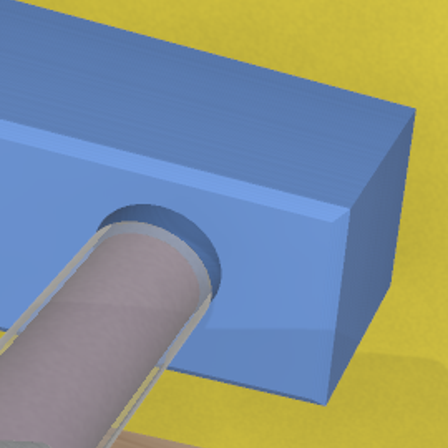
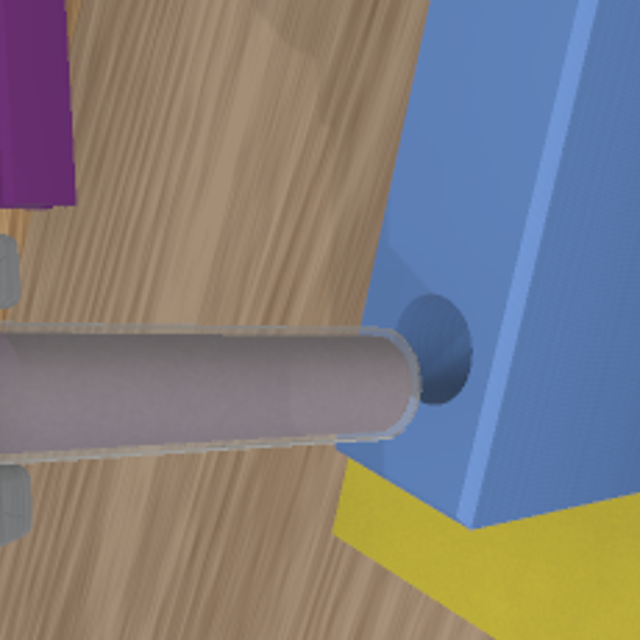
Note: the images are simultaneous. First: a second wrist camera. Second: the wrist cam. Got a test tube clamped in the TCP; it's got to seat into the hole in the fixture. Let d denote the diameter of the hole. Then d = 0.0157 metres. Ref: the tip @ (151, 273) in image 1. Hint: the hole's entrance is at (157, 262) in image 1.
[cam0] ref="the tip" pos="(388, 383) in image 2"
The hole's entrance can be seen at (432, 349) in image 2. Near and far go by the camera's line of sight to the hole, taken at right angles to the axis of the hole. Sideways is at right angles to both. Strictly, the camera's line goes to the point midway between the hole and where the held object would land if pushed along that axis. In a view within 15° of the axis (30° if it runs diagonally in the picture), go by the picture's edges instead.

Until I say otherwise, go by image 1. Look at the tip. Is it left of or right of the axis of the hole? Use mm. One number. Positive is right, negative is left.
0.3
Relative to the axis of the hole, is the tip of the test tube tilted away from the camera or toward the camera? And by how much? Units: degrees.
5° toward
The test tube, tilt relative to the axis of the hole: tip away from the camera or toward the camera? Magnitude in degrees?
5° toward
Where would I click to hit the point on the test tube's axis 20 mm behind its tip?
(80, 361)
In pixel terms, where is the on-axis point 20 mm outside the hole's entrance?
(95, 332)
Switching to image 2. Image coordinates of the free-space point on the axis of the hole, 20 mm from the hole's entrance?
(314, 357)
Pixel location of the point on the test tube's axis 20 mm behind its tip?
(251, 386)
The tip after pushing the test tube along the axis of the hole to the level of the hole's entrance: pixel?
(447, 378)
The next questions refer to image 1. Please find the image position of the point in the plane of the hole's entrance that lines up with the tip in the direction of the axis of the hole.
(181, 238)
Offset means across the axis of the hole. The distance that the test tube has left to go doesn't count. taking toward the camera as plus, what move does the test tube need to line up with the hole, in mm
-4.9 mm
